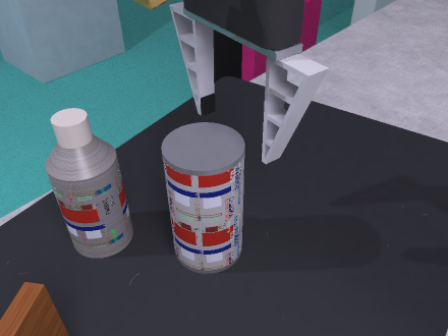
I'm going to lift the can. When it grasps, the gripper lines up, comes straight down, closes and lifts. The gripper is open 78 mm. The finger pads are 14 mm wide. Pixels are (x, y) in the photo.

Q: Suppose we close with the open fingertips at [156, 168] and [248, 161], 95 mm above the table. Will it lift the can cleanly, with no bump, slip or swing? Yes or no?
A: Yes
